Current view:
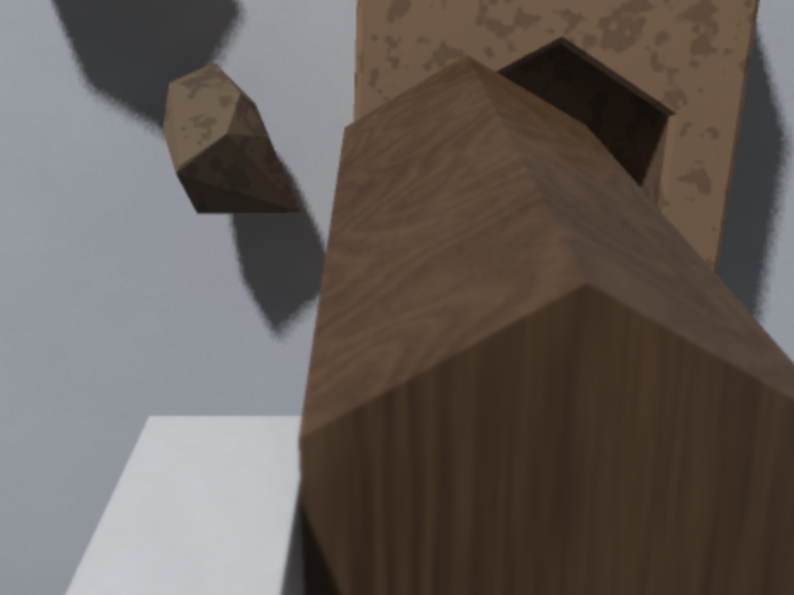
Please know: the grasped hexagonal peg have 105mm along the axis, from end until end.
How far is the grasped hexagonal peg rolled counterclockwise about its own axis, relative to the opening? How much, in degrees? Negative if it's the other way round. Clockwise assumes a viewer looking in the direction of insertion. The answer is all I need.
+3
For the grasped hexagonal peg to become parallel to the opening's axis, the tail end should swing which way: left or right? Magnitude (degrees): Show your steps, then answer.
Tip at (463, 195)
50 mm back along its center line: (493, 304)
If it were straight, that would be at (486, 304)
The difference has a component of 6.9 px right
At about 9.21 px/mm, that's 6.9 / 9.21 = 0.7 mm
Its tail end leans asin(0.7 / 50) = 1° that way, so its tip points left
Answer: 1 deg left
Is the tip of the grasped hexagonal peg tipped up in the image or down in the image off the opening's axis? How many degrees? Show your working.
Tip at (463, 195)
50 mm back along its center line: (493, 304)
If it were straight, that would be at (486, 304)
The difference has a component of 0.4 px down in the image
At about 8.75 px/mm, that's 0.4 / 8.75 = 0.0 mm
Its tail end leans asin(0.0 / 50) = 0° that way
Answer: 0 deg
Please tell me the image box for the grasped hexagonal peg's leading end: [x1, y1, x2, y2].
[344, 63, 584, 316]
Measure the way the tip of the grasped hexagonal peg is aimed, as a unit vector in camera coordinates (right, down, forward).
[0.00, -0.40, 0.92]
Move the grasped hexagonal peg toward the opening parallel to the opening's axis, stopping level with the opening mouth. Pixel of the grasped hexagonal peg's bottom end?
(459, 177)
